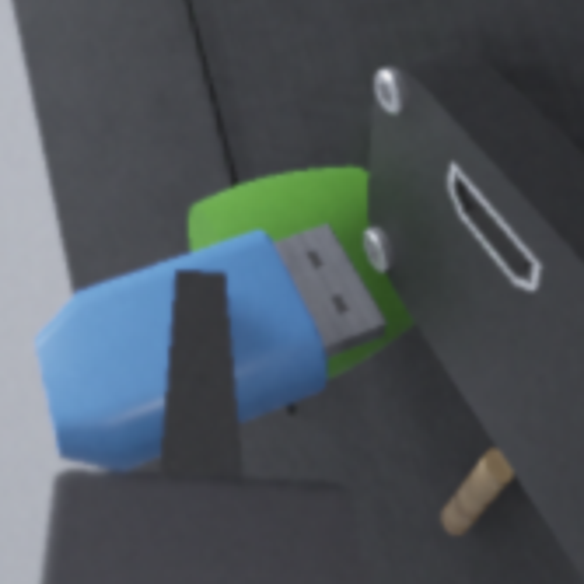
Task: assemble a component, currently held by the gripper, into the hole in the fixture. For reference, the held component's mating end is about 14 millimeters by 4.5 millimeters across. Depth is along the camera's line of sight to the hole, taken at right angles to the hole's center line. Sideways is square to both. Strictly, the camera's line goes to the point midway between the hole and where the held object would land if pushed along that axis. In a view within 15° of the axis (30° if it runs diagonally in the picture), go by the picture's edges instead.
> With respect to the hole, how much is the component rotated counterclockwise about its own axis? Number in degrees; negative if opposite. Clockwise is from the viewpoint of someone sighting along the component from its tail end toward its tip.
-4
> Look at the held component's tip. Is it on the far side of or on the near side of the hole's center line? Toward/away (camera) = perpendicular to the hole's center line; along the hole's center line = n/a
far side
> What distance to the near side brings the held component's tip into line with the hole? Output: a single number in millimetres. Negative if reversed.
6.3
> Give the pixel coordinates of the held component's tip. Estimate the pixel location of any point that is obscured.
(355, 281)
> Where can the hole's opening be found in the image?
(490, 229)
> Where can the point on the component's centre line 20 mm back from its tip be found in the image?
(211, 334)
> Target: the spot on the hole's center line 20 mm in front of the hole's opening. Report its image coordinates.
(352, 280)
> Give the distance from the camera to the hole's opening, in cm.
13.0 cm
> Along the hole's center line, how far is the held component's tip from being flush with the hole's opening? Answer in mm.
17.4 mm
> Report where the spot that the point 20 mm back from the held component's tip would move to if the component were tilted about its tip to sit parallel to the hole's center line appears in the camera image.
(211, 334)
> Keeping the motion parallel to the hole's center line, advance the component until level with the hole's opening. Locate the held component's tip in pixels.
(469, 238)
